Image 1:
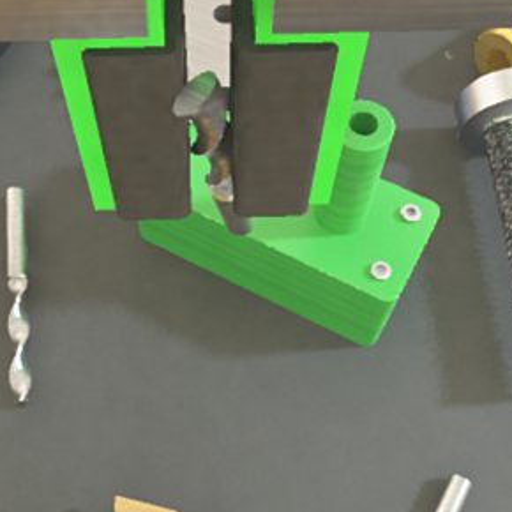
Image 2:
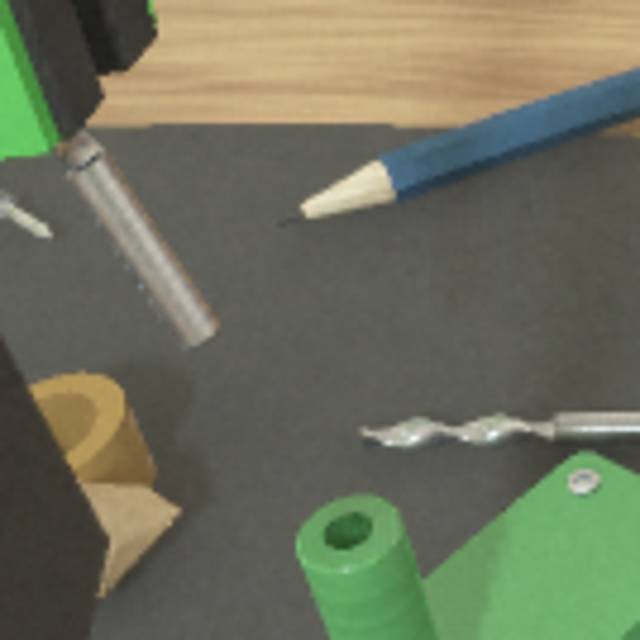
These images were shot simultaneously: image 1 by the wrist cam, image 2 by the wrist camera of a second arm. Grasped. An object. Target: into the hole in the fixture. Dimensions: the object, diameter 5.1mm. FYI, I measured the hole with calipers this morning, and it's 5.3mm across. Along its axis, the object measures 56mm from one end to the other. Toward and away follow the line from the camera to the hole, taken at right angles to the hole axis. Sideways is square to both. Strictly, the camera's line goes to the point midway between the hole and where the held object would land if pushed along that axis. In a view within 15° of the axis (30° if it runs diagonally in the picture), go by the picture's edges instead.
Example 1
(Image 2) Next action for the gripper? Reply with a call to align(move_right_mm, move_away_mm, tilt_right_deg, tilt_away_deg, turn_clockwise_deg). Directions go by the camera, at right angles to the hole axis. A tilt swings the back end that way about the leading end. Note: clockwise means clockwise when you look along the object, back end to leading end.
align(7.5, -32.1, 13, -16, 0)
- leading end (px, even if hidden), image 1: [240, 220]
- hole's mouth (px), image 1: [363, 123]
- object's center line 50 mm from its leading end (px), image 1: [202, 115]
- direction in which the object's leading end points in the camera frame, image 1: [0.11, 0.06, 0.99]
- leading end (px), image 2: [202, 339]
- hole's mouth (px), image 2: [348, 531]
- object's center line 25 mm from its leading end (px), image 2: [83, 161]
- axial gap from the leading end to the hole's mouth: 6.9 mm
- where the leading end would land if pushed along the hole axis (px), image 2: [219, 385]
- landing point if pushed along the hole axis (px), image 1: [239, 242]
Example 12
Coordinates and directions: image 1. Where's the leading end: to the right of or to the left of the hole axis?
left
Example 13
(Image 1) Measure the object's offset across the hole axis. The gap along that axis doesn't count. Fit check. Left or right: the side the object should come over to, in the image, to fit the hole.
Right
